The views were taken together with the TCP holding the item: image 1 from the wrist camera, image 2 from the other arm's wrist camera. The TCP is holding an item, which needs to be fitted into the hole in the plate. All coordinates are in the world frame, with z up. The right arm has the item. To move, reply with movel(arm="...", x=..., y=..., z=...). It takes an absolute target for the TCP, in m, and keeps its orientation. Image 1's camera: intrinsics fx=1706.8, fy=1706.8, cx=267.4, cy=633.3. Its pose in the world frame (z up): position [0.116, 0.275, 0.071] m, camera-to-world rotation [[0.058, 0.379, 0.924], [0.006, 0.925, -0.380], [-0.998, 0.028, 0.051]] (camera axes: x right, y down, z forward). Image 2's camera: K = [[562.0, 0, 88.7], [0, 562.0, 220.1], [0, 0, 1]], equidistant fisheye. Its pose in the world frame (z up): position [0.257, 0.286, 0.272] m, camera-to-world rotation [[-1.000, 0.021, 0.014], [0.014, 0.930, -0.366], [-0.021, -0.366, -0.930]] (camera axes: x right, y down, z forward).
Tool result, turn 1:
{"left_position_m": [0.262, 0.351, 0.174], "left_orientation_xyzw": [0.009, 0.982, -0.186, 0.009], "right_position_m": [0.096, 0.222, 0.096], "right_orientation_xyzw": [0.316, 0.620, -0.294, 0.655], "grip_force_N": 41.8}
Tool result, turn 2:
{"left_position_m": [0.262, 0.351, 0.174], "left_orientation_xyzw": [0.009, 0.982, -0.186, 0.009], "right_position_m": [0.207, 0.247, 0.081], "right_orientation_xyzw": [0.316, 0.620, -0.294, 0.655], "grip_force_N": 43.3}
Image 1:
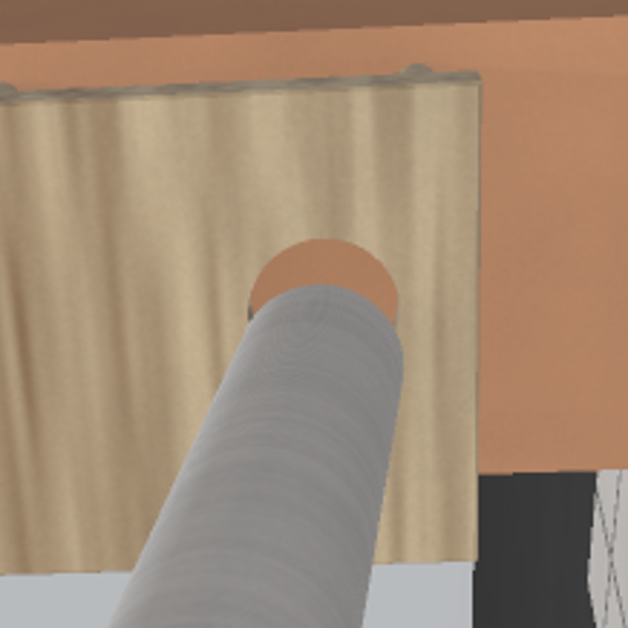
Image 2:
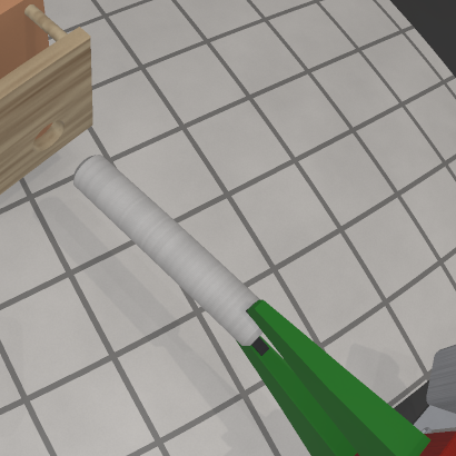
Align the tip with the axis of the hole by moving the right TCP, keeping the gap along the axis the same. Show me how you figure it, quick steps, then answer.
Now at [0.207, 0.247, 0.081]
Move by [0.001, 0.001, 0.000]
x: 0.207 + 0.001 = 0.208
y: 0.247 + 0.001 = 0.248
z: 0.081 + 0.000 = 0.081
So: movel(arm="right", x=0.208, y=0.248, z=0.081)
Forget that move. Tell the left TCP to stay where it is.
movel(arm="left", x=0.262, y=0.351, z=0.174)
